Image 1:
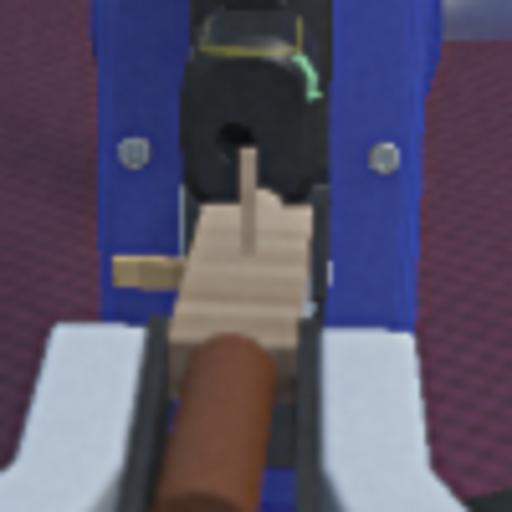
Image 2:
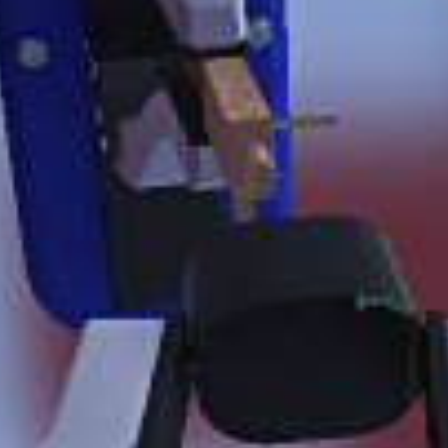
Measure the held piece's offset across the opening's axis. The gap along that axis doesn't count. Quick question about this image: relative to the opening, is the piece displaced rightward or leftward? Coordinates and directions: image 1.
It's displaced rightward.
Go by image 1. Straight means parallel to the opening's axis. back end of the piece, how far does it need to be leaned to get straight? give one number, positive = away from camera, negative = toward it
-4°
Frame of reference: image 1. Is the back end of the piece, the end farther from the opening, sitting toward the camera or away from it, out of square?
Away from it
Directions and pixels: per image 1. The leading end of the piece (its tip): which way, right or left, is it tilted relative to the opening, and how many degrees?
Right, 2°
